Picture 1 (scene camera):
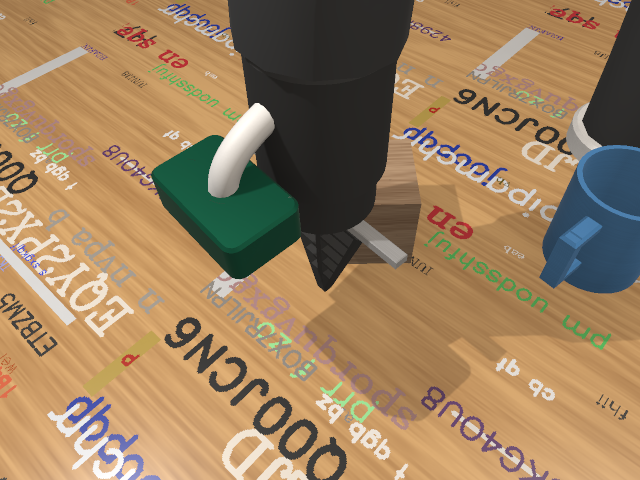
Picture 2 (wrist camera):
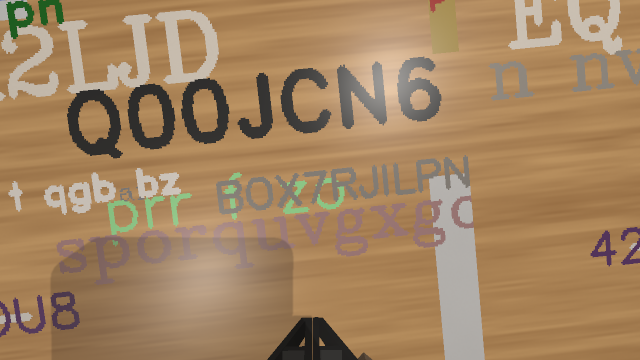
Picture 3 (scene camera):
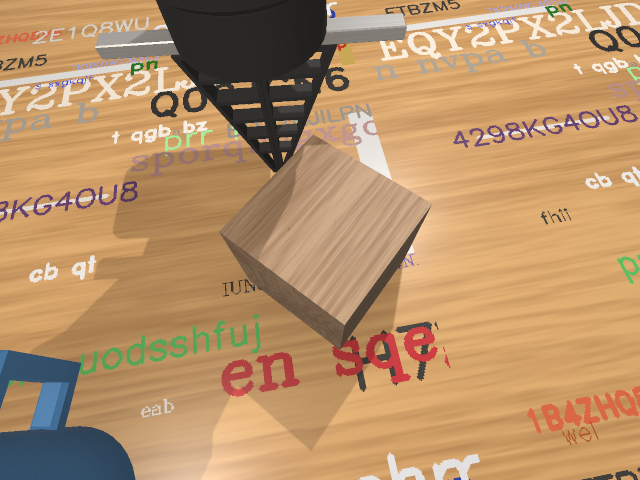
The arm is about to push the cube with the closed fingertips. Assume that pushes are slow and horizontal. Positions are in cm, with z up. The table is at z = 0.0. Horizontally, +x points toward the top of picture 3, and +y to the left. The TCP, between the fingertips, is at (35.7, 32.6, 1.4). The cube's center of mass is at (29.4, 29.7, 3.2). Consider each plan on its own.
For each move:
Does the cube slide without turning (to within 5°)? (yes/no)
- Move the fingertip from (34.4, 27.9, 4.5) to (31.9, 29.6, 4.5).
no
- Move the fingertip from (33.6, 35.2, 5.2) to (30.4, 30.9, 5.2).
yes
